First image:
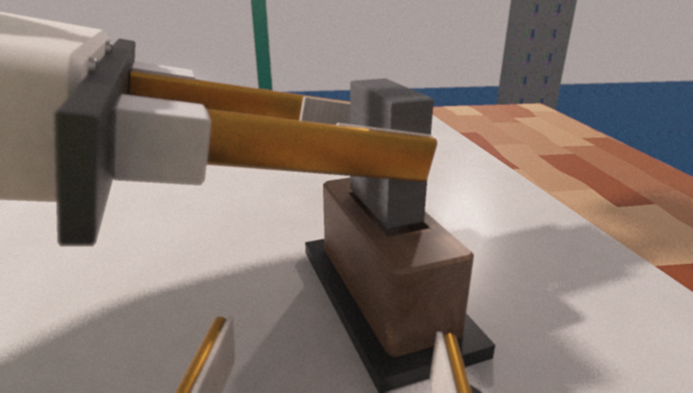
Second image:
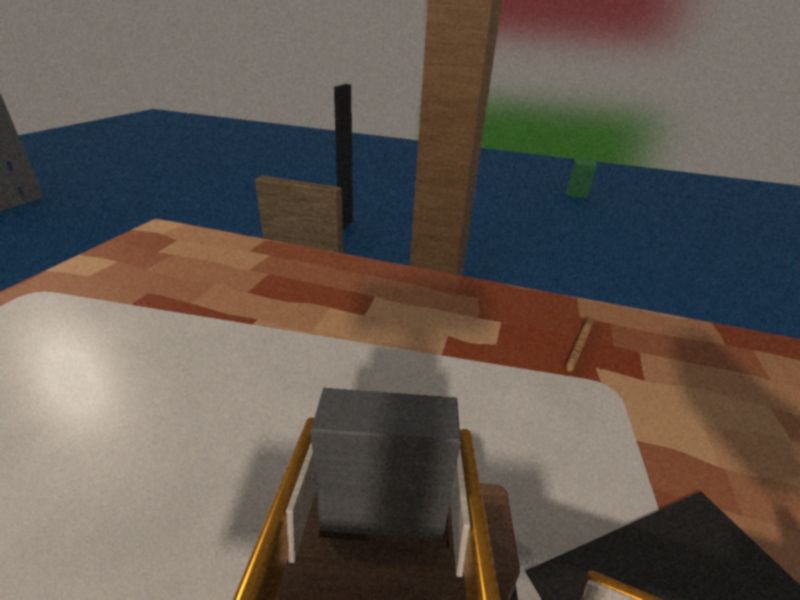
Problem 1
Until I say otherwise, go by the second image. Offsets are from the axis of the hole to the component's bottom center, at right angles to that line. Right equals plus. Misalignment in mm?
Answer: -1 mm

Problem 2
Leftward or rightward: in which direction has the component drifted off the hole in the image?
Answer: Leftward
